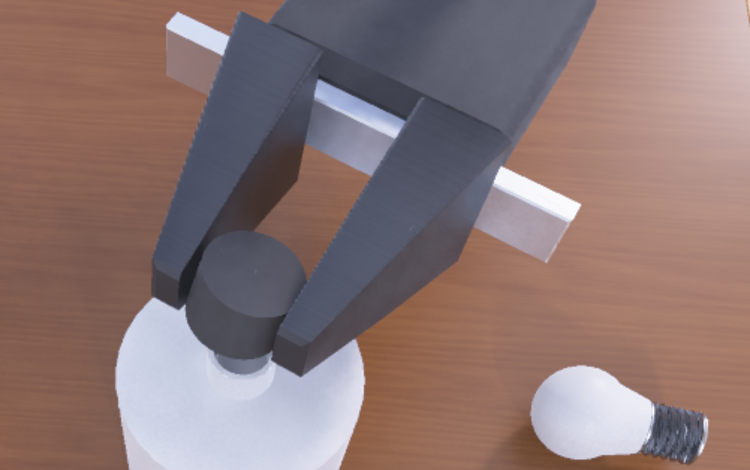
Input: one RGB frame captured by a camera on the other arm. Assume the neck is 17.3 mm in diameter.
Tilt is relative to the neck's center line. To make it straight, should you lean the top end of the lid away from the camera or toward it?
toward
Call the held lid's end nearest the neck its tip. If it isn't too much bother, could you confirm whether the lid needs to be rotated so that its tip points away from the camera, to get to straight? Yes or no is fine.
Yes
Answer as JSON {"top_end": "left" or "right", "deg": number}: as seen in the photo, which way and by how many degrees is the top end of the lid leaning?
{"top_end": "right", "deg": 12.1}
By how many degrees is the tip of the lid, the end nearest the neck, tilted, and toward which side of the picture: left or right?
12.1° to the left
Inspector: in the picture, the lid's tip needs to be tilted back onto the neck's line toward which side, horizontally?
Right
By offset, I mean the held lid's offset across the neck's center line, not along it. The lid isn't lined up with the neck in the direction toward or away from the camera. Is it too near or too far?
Too near
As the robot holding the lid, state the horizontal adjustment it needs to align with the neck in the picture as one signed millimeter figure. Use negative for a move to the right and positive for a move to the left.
-2 mm
